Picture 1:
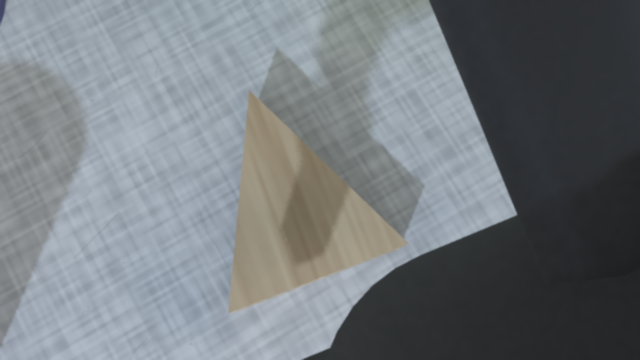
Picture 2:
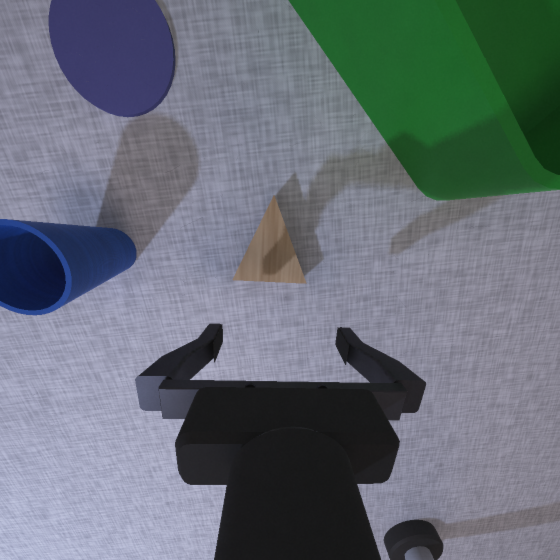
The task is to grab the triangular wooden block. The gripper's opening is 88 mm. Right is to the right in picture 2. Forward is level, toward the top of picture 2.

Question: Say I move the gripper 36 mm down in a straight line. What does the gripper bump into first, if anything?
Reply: Nothing
